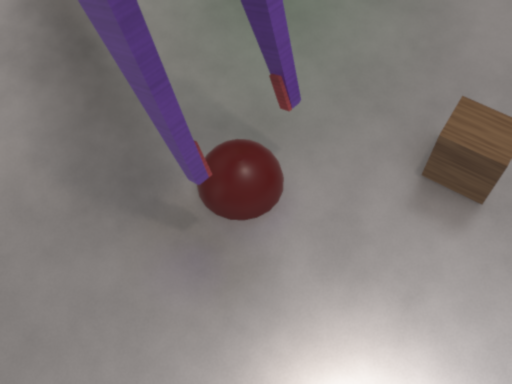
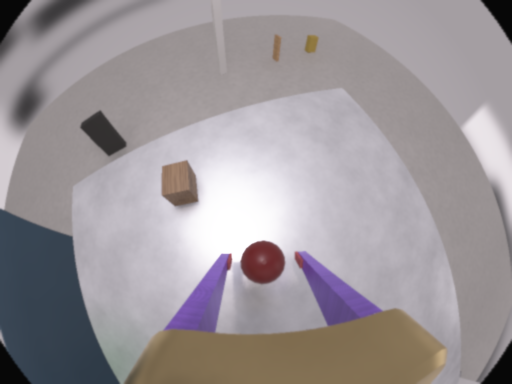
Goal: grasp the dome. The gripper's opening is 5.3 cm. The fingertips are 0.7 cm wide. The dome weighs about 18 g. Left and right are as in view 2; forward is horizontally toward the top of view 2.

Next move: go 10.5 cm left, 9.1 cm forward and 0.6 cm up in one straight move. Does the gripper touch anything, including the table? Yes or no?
No
